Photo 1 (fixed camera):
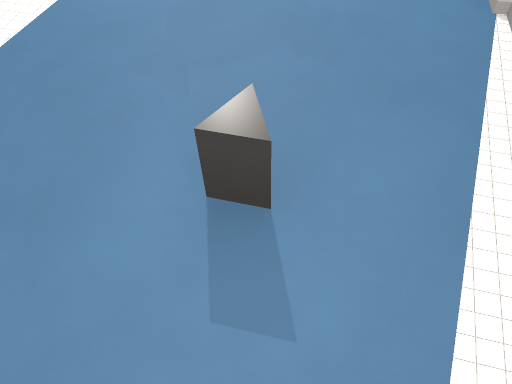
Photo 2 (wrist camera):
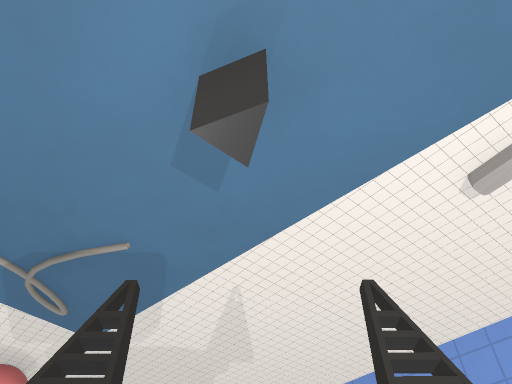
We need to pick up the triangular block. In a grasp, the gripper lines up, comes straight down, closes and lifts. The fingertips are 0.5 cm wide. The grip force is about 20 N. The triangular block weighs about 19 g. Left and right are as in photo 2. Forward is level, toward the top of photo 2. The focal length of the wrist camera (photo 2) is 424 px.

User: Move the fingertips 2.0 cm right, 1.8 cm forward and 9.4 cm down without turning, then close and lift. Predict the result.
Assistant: It slips out as the fingers close.

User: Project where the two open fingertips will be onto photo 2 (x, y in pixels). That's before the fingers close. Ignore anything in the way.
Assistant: [218, 71] and [373, 72]

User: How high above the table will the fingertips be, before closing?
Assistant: 2.0 cm

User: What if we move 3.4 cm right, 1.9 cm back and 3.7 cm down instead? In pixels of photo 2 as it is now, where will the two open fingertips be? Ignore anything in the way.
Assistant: [252, 230] and [421, 230]

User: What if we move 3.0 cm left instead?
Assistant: [38, 285] and [261, 285]

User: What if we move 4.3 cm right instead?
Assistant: [285, 283] and [506, 283]

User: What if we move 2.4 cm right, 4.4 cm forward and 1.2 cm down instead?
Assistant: [211, 140] and [478, 141]
